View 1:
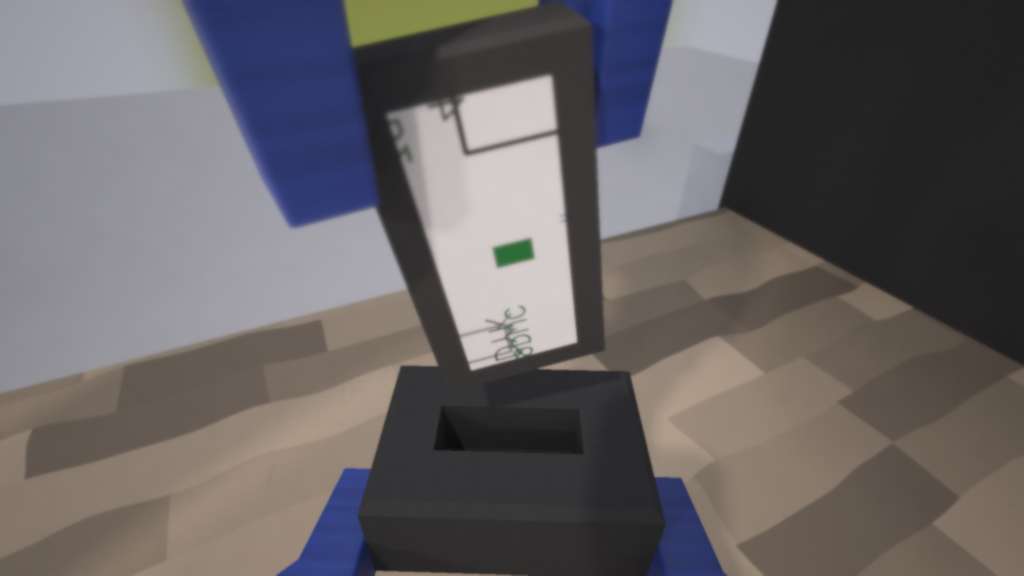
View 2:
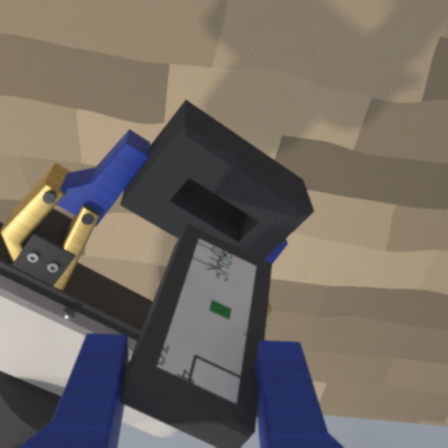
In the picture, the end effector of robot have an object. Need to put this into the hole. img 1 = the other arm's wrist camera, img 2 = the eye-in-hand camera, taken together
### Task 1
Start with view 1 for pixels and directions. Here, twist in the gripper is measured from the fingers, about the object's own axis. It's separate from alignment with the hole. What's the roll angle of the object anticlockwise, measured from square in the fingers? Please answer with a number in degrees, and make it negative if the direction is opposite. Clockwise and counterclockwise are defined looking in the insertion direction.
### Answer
-22

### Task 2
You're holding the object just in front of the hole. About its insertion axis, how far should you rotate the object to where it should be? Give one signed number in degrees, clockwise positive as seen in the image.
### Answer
+13°

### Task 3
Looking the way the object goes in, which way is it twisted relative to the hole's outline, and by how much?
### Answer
Counterclockwise, 13°

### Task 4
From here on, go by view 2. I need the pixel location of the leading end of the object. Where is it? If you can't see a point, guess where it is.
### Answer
[223, 252]

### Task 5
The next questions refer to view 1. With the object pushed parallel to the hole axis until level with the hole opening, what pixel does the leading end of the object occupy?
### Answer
[519, 426]

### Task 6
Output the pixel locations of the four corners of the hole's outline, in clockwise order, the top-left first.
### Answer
[441, 405], [578, 409], [584, 454], [433, 450]

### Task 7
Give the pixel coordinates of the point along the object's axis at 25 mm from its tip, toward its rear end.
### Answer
[498, 242]

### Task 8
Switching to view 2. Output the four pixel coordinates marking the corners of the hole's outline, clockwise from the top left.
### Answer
[189, 177], [259, 221], [238, 242], [169, 200]

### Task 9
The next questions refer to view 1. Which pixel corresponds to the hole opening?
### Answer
[509, 428]

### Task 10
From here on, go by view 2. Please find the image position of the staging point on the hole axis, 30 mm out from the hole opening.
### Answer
[217, 273]

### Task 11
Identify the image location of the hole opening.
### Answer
[214, 211]

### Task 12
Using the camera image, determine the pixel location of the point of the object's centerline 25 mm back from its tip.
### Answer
[207, 315]

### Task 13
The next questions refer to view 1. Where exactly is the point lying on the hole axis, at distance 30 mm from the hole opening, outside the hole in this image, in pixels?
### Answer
[511, 313]

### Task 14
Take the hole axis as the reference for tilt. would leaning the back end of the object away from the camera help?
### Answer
yes

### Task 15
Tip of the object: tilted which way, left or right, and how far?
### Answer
9° to the right

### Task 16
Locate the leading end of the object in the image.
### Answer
[522, 354]

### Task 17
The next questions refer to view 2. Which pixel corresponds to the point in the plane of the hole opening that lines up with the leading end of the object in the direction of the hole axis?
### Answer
[220, 213]

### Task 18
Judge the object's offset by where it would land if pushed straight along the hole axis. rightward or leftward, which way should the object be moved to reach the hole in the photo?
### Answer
leftward

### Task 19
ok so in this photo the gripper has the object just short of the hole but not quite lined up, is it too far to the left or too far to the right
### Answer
too far to the right
